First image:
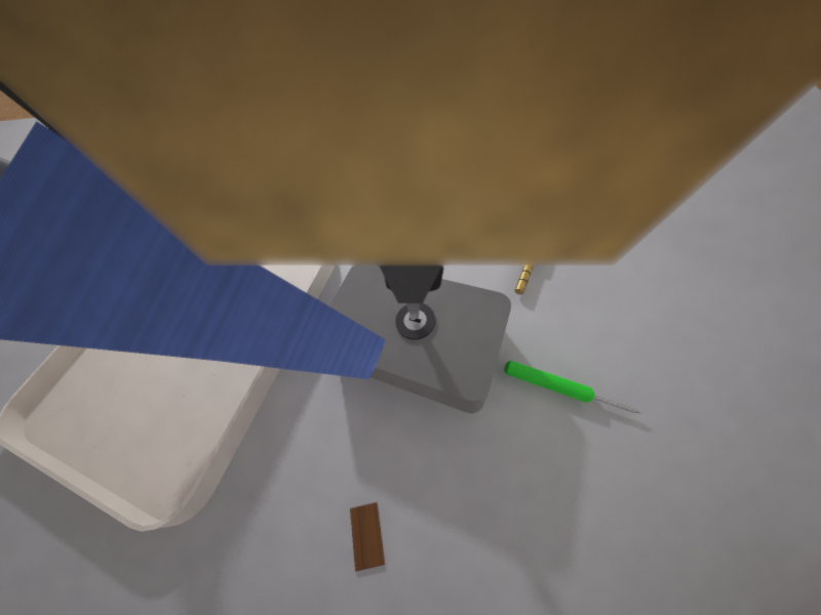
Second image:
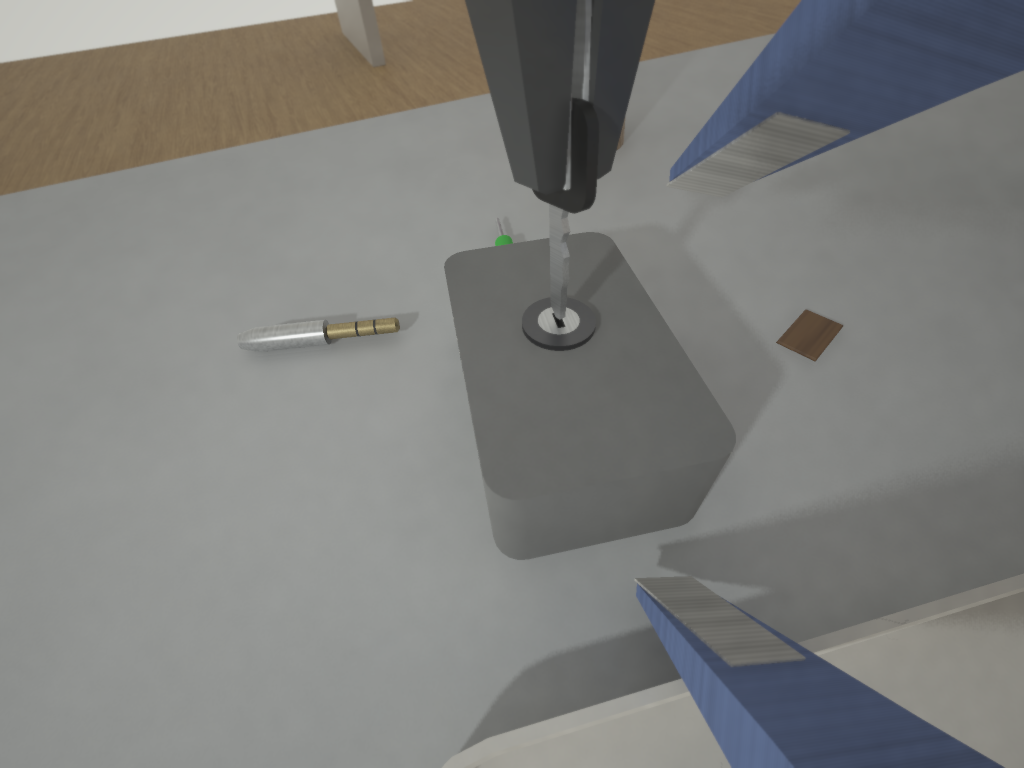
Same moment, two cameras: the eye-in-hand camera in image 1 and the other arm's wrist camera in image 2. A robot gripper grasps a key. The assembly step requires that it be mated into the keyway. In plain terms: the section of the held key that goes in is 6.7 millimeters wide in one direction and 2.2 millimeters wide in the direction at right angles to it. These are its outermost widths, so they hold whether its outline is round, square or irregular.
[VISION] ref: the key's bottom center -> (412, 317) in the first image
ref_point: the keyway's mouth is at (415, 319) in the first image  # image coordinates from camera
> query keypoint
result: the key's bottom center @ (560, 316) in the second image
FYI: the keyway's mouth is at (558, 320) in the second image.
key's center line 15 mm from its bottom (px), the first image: (412, 306)
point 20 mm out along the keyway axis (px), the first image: (409, 302)
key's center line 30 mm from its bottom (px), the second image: (560, 218)
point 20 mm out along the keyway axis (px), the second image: (561, 265)
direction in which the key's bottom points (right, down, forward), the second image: [0.08, 0.77, 0.63]
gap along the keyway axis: 2.2 mm
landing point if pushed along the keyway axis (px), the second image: (560, 322)
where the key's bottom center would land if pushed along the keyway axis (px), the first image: (413, 319)
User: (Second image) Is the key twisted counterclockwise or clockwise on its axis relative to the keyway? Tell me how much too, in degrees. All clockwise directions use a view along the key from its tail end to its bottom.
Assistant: counterclockwise, 21.1°
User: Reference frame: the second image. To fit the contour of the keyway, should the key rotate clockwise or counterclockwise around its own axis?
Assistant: clockwise
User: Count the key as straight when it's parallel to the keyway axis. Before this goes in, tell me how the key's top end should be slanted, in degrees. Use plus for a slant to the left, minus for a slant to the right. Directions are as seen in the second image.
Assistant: -2.6°
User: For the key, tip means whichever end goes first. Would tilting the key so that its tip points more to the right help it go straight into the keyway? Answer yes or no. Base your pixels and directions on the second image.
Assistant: no
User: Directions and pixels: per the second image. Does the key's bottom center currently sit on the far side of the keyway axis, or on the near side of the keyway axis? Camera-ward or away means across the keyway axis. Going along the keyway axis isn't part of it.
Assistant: near side
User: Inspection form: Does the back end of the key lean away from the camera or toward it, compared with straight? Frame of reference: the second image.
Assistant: The back end leans 9.0° away from the camera.
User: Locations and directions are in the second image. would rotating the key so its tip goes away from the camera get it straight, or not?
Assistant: yes
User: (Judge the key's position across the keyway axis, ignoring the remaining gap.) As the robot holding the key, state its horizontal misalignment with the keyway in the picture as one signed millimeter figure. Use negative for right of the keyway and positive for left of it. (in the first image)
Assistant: +1.0 mm
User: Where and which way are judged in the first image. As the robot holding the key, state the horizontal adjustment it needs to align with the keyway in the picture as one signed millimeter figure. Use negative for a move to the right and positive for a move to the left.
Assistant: -1.0 mm
